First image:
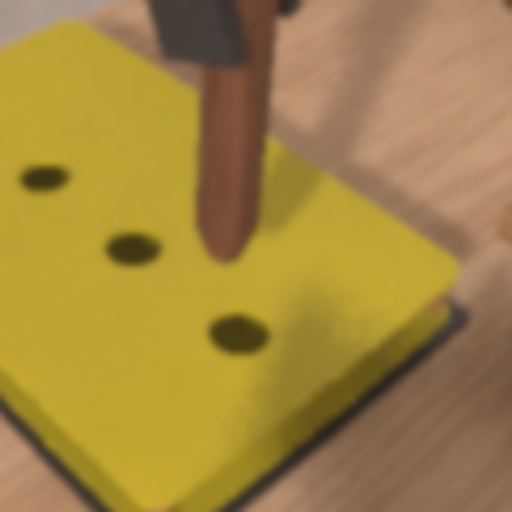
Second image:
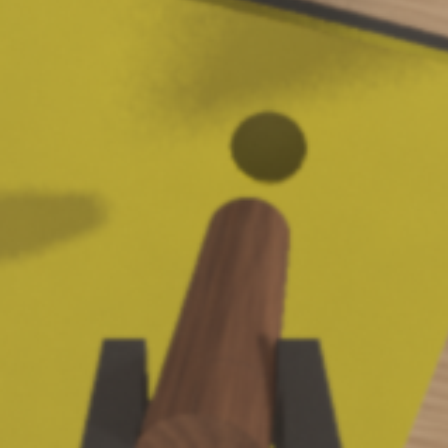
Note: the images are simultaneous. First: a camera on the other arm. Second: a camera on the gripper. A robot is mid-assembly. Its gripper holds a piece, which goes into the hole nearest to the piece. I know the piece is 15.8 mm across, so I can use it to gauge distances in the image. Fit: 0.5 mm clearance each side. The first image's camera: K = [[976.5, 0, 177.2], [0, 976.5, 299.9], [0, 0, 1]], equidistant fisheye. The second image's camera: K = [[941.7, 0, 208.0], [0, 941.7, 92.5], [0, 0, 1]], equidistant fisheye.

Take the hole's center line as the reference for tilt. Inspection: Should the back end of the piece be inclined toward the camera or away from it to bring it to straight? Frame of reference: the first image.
The back end should be inclined 3° toward the camera.
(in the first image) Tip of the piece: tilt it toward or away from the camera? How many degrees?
Away, 3°
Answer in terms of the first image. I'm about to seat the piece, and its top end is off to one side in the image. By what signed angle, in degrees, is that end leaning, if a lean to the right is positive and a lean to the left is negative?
2°
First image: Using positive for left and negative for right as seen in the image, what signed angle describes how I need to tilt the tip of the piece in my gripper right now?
-2°
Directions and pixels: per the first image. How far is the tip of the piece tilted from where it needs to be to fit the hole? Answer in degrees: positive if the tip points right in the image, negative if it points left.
-2°
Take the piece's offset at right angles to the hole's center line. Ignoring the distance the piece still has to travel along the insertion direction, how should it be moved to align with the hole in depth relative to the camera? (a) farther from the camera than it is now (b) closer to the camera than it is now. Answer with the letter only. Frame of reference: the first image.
b
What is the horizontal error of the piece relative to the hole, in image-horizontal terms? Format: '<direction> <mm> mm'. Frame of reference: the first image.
left 5 mm
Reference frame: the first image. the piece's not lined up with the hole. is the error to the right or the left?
to the left
